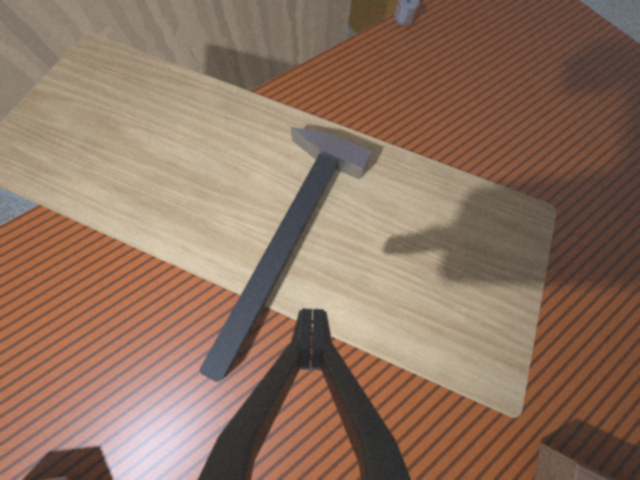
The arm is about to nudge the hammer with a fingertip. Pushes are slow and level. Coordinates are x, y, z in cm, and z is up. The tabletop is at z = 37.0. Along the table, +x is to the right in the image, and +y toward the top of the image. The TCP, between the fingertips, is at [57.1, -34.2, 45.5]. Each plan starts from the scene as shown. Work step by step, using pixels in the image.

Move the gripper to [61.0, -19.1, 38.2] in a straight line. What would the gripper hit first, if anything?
Path of the gripper's tip: [312, 317] to [353, 158]
Height above the table: 8.5 cm to 1.2 cm
After 15.3 cm, a finger hits the hammer at [359, 166].
Answer: The hammer

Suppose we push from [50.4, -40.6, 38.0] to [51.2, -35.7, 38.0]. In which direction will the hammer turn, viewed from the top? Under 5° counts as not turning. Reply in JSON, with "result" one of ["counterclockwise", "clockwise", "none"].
Center of mass: [327, 166]
Path: [224, 404] to [240, 336]
Looking along the push, its line passes 4.6 cm left of the center of mass.
The fingertip meets that side 74° from head-on, so it slides along it, and the force ends up near the center of mass.
Answer: {"result": "none"}
